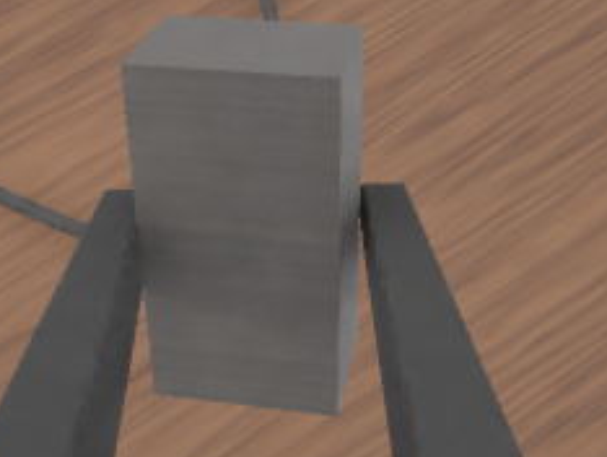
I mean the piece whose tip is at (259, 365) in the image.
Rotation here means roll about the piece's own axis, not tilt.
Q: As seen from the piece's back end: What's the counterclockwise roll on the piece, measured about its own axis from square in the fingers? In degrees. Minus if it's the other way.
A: -12.8
